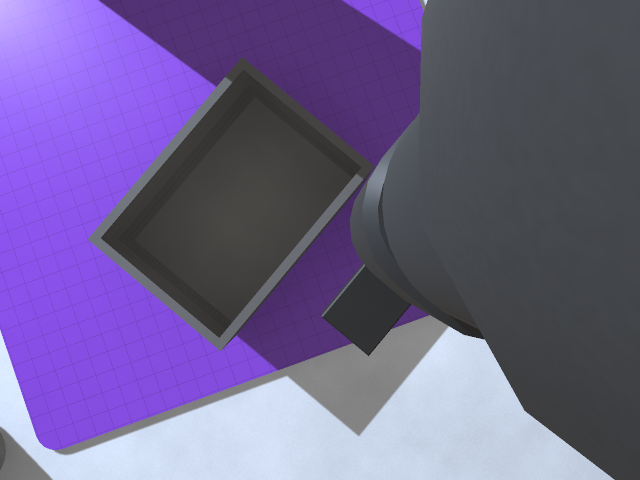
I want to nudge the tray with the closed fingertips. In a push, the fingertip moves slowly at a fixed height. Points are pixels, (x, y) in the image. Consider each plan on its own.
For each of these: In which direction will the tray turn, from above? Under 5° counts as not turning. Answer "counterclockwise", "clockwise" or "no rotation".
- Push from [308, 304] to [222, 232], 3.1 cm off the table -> clockwise
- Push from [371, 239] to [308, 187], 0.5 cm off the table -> counterclockwise
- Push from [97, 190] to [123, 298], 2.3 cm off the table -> counterclockwise
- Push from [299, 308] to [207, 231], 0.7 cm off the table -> clockwise
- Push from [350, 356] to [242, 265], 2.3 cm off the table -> clockwise
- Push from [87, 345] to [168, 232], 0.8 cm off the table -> clockwise
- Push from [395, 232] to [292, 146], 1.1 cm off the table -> counterclockwise
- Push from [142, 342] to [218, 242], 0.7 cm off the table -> no rotation
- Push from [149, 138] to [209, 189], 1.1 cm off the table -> no rotation
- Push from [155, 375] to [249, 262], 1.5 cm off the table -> counterclockwise
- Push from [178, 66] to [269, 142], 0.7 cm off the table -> clockwise
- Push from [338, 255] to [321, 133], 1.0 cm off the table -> counterclockwise
